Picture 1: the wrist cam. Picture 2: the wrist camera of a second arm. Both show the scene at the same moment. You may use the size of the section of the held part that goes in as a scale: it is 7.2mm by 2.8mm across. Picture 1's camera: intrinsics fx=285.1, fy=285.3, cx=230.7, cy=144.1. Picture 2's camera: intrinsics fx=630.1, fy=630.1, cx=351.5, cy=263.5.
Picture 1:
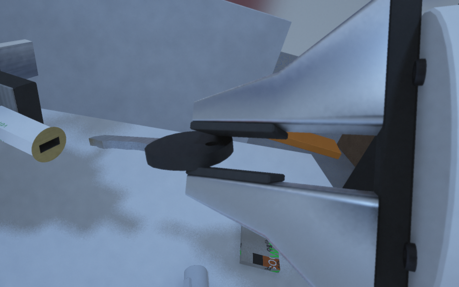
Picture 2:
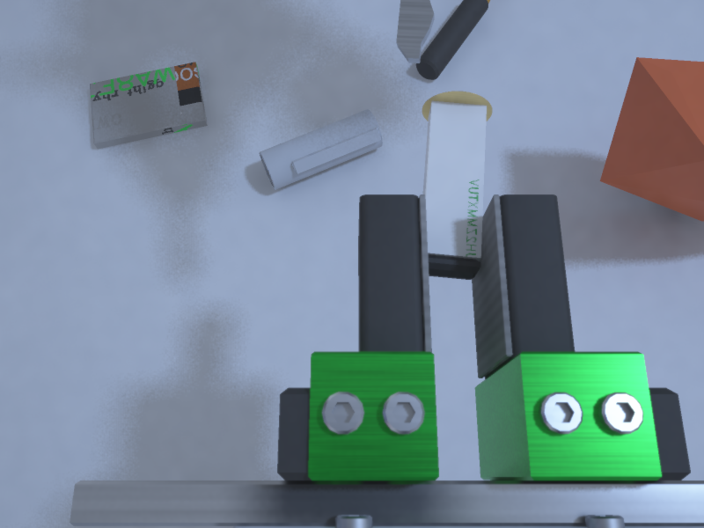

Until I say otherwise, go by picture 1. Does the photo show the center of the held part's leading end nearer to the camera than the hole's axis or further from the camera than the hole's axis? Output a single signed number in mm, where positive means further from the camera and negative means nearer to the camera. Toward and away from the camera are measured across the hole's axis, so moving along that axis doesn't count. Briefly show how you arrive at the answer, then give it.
Picture 1: tip at (91, 141), hole at (49, 144)
Picture 2: tip at (413, 60), hole at (456, 111)
Let g be the gap along the axis, d the offset away from picture 1's camera, and s the offset downward in picture 1
s ≈ -7.1 mm
In picture 1 it looks 10.7 mm out along the axis: 0.72 g + 0.69 d + 0.03 s = 10.7
In picture 2 it looks 9.5 mm out along the axis: 0.84 g - 0.33 d - 0.43 s = 9.5
Solving: g = 9.9 mm, d = 5.5 mm
Final answer: +5.5
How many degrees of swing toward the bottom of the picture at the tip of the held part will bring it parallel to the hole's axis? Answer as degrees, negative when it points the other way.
-13
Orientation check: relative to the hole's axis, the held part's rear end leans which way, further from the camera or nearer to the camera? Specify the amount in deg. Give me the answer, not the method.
Nearer, 14°
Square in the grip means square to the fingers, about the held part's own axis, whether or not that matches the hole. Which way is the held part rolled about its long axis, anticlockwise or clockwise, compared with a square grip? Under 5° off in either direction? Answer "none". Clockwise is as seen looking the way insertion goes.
Anticlockwise
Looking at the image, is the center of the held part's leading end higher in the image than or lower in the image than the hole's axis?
Higher
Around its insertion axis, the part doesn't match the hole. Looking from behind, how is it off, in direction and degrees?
Clockwise by 7°
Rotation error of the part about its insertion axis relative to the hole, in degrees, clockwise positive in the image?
+7
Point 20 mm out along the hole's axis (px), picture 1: (95, 165)
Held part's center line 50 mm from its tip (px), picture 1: (214, 149)
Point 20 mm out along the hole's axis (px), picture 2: (461, 25)
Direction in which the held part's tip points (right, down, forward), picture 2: [-0.10, 0.99, 0.01]
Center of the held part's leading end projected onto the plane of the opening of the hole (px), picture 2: (410, 104)
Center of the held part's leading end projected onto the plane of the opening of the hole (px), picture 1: (71, 132)
